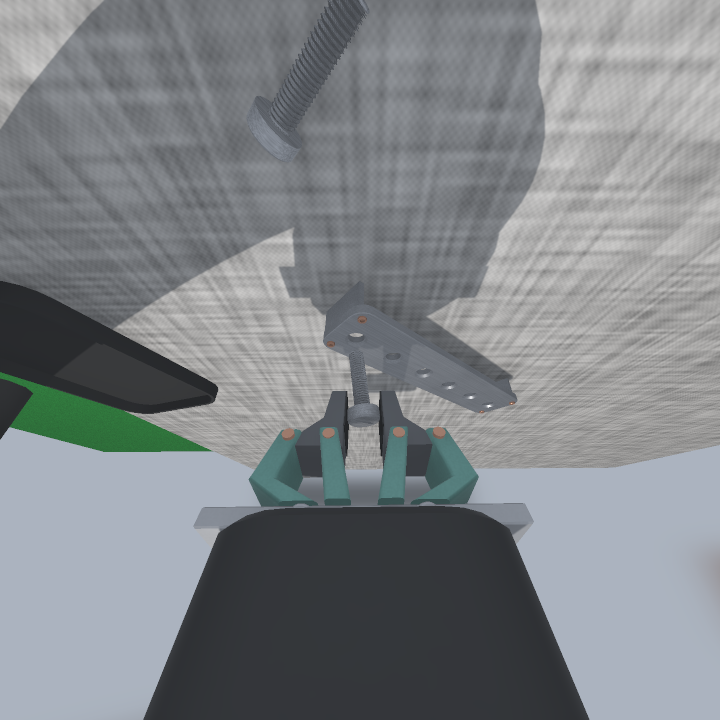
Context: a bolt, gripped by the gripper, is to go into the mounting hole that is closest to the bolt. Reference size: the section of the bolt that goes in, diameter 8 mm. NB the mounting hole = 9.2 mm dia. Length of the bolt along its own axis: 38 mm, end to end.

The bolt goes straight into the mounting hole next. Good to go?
No. Tilt the bolt's tail end 7° left and 2° farther from the camera, pivoting on its tip. Move the bolt 2.4 mm closer to the camera. Then slide it straight in.

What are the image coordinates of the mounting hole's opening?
(356, 340)

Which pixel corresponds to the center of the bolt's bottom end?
(356, 354)

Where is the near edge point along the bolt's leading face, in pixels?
(356, 350)

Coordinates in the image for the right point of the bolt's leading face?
(363, 353)

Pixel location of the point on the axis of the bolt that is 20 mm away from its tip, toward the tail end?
(360, 386)

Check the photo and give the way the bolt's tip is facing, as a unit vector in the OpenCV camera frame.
[-0.12, -0.83, 0.54]

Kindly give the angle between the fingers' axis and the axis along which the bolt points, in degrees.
22

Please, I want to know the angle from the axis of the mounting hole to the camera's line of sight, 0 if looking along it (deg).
54

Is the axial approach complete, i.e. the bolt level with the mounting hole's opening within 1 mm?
no

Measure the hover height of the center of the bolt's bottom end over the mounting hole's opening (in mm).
7.7

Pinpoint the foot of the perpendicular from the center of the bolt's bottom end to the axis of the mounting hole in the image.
(356, 351)

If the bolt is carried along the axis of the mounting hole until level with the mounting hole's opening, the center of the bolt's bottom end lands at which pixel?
(356, 342)
